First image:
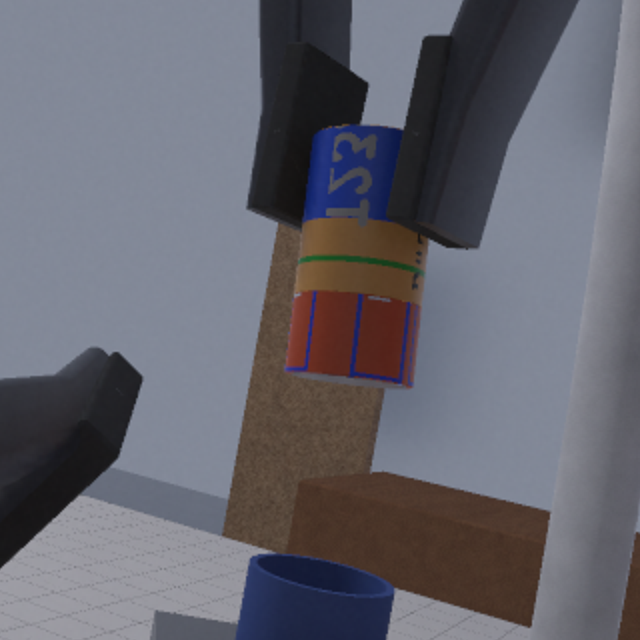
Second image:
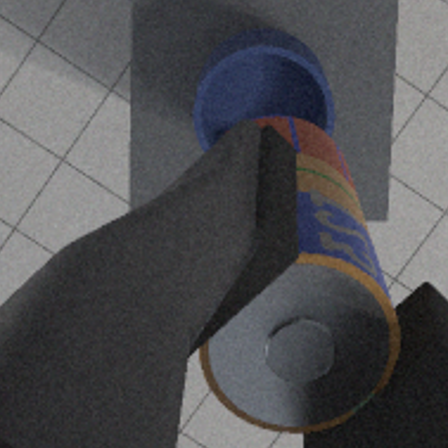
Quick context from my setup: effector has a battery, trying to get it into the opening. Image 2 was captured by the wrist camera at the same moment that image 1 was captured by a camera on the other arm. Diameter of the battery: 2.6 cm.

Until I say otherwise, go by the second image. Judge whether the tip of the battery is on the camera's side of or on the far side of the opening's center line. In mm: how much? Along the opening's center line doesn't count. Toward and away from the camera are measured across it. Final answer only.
2 mm to the far side

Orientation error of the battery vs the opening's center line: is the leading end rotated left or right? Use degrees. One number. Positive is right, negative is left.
-2

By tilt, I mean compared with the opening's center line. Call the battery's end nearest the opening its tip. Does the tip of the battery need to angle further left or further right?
Further right

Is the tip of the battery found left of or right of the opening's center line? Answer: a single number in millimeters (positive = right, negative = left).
1

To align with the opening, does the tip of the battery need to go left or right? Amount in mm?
1 mm left

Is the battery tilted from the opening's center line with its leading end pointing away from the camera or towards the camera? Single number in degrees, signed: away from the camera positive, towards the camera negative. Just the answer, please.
-6

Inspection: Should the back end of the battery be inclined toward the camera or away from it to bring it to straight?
The back end should be inclined 6° toward the camera.
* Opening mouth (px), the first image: [321, 574]
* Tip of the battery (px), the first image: [348, 381]
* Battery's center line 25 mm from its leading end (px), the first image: [362, 260]
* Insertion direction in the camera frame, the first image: [-0.18, 0.98, -0.01]
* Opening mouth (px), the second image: [264, 115]
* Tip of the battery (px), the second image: [274, 185]
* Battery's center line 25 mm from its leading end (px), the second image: [285, 254]
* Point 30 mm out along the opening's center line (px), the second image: [267, 158]
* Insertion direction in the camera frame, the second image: [-0.02, -0.14, 0.99]
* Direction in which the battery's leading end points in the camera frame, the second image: [-0.06, -0.24, 0.97]
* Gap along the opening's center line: 39 mm
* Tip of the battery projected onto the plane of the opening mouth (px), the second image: [269, 125]
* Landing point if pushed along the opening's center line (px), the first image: [314, 570]

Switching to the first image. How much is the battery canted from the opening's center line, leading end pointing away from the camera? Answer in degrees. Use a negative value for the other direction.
-5

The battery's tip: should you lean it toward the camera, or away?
away
